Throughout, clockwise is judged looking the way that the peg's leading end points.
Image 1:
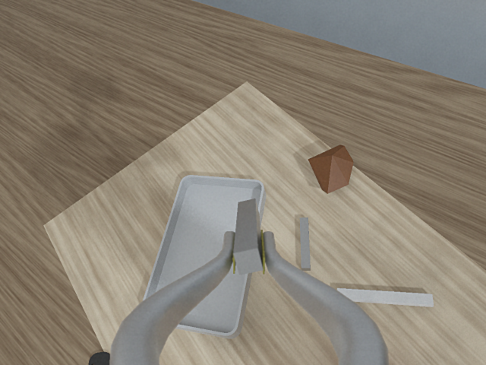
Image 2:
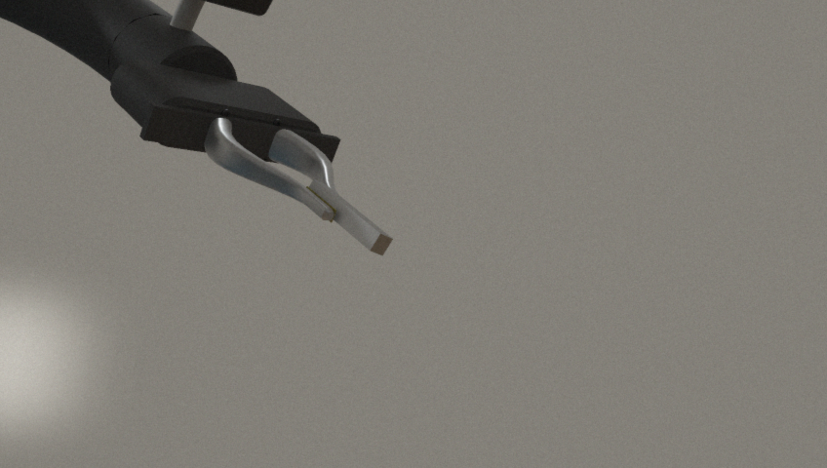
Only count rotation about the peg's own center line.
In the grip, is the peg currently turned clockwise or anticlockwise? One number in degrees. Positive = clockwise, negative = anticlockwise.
-13
